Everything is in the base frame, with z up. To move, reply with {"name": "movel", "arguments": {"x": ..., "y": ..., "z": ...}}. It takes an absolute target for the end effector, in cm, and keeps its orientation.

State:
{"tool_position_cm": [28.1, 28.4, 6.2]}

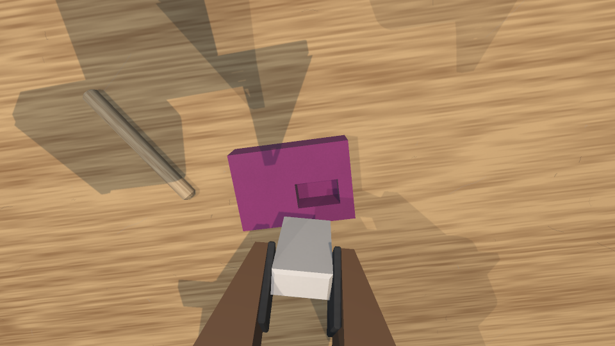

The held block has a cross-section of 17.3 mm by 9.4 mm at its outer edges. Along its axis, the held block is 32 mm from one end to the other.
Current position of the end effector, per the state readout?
[28.1, 28.4, 6.2]
